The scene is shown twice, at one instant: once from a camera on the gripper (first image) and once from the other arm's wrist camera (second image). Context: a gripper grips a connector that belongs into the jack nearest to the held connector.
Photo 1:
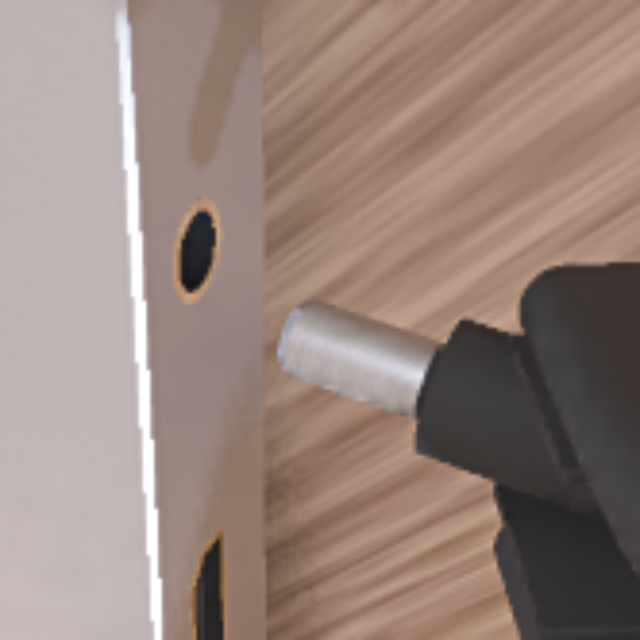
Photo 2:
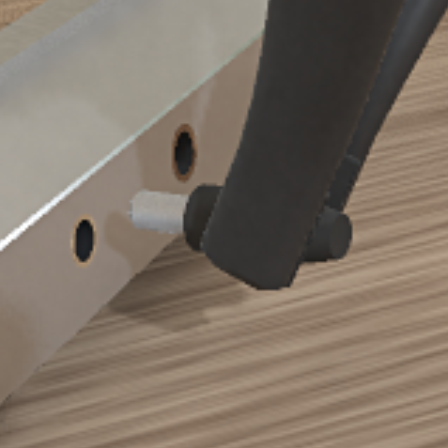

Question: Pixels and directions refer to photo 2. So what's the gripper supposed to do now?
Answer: Tilt the connector's rear end 3° toward the top of the picture and 8° to the far side, pivoting on its tip. Shift the connector 5.0 mm toward the bottom of the picture and 4.0 mm to the far side. Then guide it straight in.
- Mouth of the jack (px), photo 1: (197, 251)
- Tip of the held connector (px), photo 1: (290, 332)
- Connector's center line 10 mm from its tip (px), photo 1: (427, 381)
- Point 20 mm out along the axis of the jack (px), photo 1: (457, 301)
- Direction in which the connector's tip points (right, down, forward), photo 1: [-0.90, -0.34, 0.29]
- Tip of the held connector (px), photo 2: (136, 209)
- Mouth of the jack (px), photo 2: (84, 240)
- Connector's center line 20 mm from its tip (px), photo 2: (257, 225)
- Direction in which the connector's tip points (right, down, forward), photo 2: [-0.86, -0.14, 0.49]
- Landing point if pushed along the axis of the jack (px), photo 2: (73, 204)
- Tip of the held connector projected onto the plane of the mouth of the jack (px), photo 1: (158, 305)

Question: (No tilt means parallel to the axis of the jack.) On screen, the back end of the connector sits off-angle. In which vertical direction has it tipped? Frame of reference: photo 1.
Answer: Down

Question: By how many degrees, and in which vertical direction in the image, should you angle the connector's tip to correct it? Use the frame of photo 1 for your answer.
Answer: 7° down

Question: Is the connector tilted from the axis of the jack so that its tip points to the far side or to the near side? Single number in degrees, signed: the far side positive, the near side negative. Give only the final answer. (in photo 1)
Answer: -4
